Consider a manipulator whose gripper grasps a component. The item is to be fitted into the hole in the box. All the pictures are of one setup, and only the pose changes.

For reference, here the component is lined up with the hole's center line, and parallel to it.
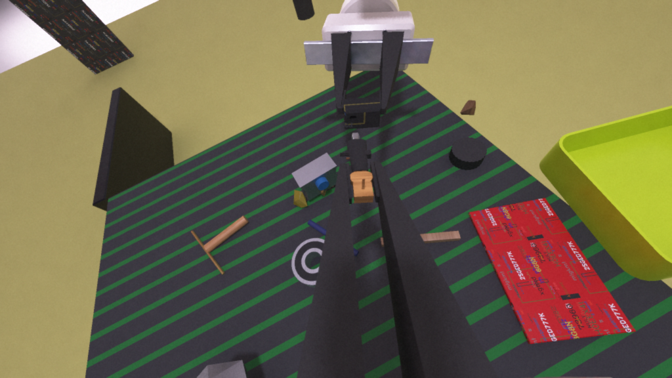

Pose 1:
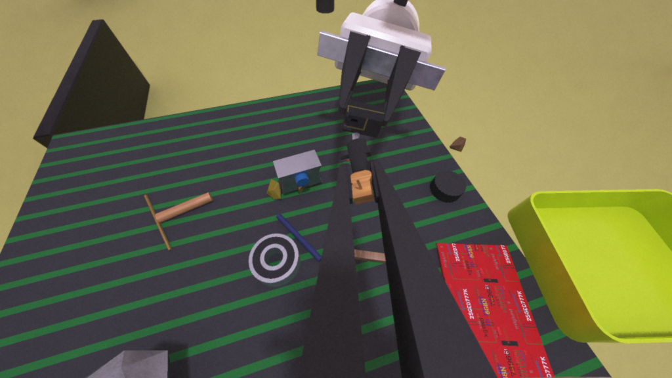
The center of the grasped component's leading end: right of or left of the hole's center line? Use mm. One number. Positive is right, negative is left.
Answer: 1.2
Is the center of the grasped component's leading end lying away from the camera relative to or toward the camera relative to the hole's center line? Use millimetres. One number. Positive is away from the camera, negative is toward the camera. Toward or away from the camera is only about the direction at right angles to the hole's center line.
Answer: 3.6
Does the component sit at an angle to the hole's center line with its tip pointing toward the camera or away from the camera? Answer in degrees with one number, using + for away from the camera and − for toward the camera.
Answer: -1
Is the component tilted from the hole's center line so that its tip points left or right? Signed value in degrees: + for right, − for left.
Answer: -7
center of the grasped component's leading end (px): (355, 134)

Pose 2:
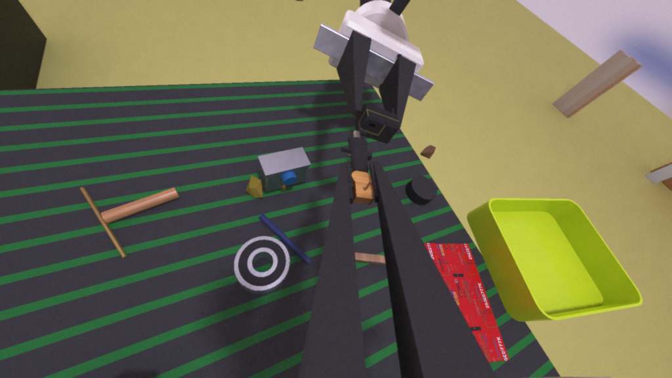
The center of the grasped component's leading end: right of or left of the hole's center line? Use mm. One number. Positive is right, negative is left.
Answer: -10.8
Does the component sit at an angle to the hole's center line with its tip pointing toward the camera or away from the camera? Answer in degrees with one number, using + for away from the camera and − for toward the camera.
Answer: -3
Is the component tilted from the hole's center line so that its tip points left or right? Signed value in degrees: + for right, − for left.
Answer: 2
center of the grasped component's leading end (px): (356, 131)

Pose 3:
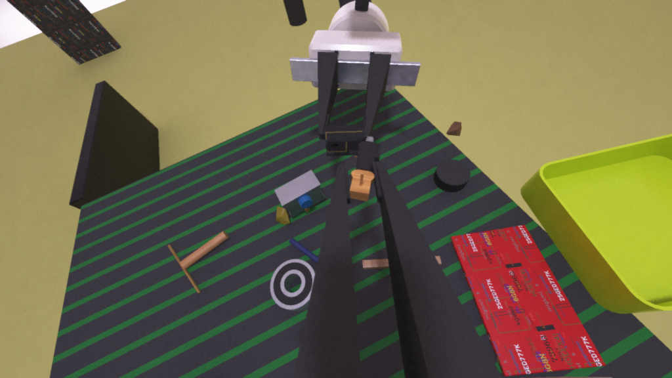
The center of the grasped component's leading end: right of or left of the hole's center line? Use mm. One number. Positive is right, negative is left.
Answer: 24.7
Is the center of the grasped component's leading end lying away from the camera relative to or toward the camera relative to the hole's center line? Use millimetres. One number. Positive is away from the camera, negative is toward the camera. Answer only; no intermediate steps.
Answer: -3.2
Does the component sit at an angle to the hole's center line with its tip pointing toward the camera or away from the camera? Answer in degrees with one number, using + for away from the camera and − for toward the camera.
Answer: 7
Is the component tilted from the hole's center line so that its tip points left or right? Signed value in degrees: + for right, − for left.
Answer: 13
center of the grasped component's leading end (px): (370, 137)

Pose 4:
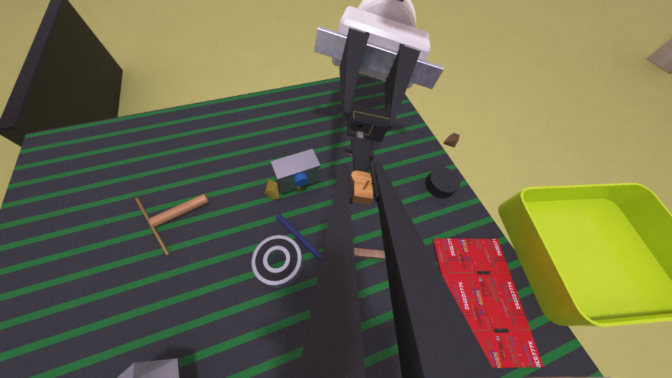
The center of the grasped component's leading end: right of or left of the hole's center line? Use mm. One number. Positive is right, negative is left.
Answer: 0.0
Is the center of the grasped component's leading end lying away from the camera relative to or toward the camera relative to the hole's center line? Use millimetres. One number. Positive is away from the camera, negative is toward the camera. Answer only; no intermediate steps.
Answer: 0.1
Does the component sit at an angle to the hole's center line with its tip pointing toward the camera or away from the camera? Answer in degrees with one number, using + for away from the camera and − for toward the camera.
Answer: 0
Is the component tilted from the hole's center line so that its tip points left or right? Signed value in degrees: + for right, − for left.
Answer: 0
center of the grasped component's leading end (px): (360, 132)

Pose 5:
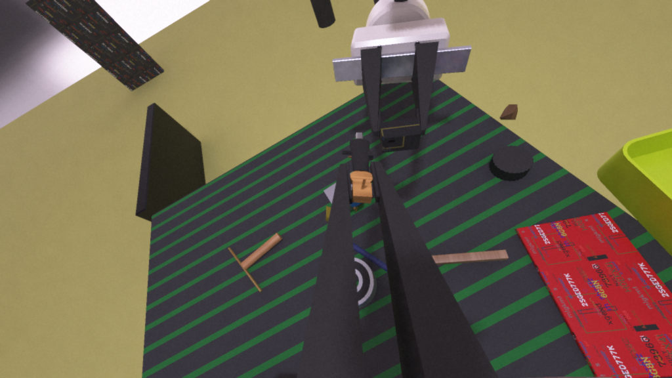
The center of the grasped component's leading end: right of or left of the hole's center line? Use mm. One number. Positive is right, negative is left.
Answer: -20.3
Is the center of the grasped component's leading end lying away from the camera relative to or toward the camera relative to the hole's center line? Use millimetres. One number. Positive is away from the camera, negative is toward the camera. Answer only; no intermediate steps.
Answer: -12.6
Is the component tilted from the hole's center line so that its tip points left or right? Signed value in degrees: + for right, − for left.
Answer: 2
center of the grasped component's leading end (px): (359, 133)

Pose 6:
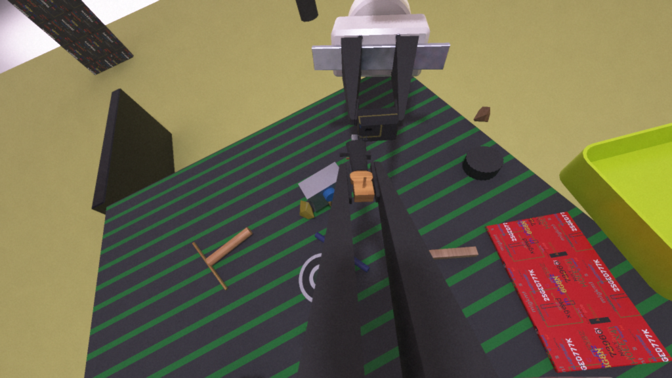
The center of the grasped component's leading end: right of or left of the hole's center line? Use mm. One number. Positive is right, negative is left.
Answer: -9.7
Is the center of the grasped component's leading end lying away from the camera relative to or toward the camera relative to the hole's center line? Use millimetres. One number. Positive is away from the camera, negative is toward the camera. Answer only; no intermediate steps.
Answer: 1.7
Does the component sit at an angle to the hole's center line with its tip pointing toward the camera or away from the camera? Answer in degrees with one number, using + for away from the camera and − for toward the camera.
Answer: 2
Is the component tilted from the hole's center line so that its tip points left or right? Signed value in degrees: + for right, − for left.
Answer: -1
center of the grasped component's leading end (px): (354, 135)

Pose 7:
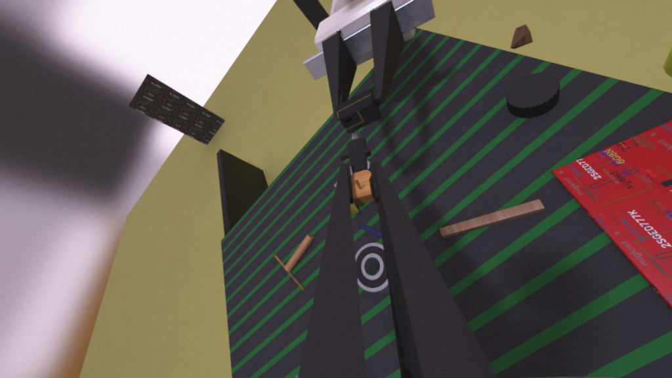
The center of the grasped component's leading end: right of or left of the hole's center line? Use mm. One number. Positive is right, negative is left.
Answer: 3.1
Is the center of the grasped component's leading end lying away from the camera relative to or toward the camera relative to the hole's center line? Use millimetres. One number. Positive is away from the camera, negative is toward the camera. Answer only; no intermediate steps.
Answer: 3.5
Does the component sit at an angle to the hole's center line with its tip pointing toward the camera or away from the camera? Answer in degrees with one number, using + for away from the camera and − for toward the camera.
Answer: 0
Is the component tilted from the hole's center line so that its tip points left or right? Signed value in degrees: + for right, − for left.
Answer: 0
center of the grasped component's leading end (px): (355, 134)
